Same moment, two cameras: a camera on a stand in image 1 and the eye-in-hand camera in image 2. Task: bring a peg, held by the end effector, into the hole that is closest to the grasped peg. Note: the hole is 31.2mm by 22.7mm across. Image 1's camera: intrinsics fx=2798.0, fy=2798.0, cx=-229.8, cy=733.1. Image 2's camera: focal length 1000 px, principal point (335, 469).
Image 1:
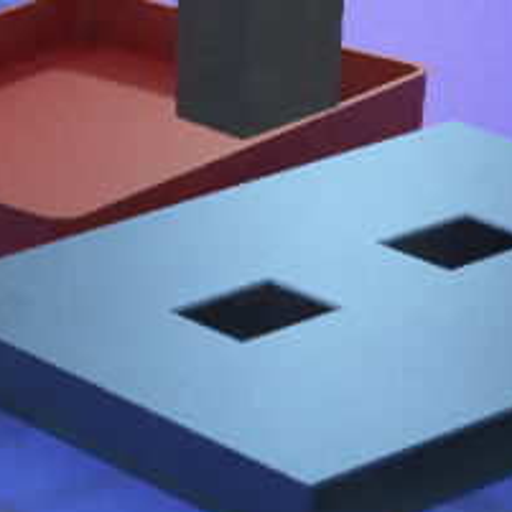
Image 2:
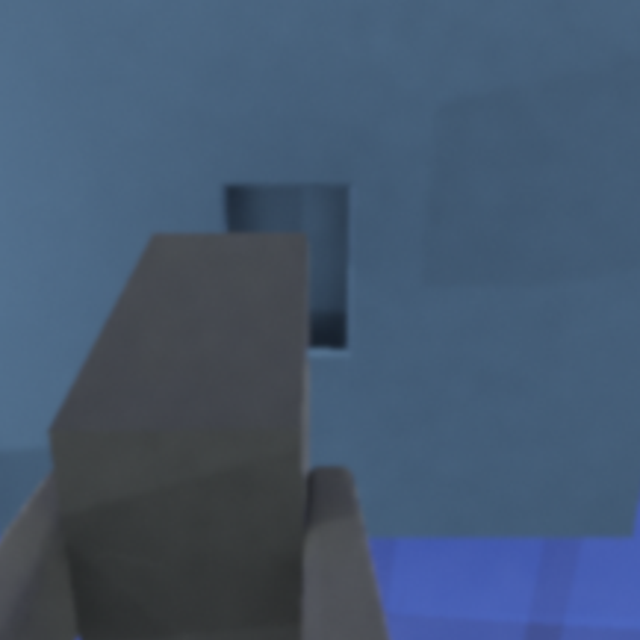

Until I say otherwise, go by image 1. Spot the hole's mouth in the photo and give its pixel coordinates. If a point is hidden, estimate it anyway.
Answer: (256, 309)
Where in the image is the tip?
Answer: (256, 111)
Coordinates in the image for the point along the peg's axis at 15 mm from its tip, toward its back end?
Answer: (259, 46)
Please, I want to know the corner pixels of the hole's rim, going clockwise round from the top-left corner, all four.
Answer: (173, 310), (269, 278), (339, 307), (242, 340)
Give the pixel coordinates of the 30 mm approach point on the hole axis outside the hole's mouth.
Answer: (265, 185)
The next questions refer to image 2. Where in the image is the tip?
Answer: (235, 334)
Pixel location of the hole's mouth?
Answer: (288, 272)
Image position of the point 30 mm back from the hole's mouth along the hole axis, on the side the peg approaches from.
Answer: (283, 321)
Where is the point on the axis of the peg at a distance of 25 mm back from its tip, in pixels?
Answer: (220, 406)
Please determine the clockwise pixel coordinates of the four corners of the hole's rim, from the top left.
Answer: (224, 187), (350, 188), (347, 351), (230, 350)
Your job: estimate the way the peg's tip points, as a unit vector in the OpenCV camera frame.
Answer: [-0.02, -0.48, 0.88]
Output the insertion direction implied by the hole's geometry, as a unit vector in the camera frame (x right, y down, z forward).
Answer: [-0.02, -0.44, 0.90]
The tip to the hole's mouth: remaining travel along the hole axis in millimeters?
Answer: 44.9 mm
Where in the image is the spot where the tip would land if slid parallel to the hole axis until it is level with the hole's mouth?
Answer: (252, 258)
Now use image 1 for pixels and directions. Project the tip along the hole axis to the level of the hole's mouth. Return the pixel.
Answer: (244, 297)
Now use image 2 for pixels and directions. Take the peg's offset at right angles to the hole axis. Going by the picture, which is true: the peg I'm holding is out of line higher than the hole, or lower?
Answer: higher
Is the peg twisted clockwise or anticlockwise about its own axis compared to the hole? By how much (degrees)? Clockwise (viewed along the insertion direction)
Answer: 1° anticlockwise
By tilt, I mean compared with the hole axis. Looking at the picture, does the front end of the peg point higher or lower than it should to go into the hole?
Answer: higher
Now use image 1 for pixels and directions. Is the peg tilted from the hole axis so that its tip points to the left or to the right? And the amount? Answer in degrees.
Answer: 2° right
